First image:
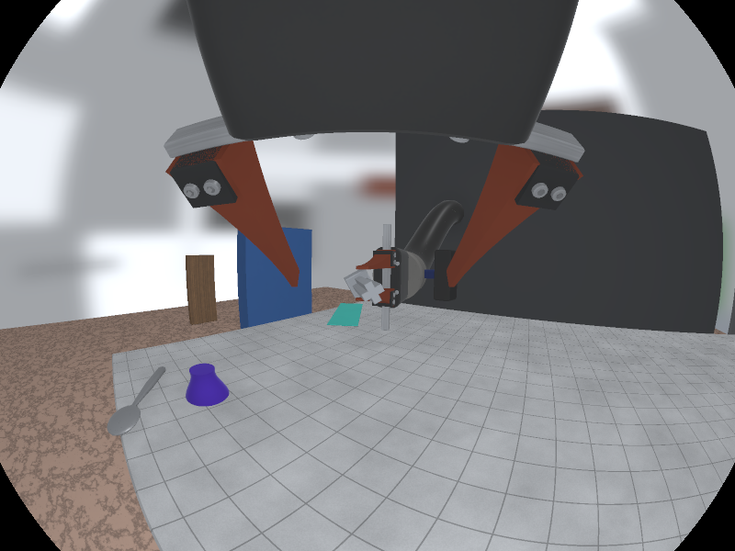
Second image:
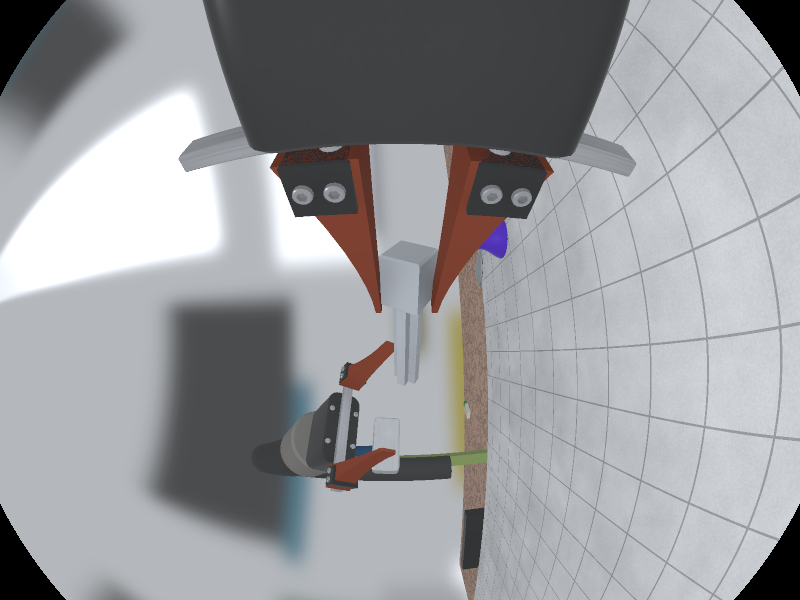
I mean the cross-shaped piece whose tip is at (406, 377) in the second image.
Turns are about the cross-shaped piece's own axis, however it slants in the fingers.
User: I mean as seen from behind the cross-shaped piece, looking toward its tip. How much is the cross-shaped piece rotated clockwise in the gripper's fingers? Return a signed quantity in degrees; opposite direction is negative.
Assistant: +29.3
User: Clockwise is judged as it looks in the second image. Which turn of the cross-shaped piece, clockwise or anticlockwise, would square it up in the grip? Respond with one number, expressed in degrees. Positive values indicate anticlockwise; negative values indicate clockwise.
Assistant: +29.3
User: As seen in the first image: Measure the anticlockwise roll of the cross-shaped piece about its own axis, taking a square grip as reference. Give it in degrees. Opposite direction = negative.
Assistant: +29.3
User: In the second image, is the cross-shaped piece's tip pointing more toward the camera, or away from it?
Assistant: away
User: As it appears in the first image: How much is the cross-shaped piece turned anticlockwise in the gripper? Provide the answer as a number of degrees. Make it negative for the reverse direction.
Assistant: +29.3
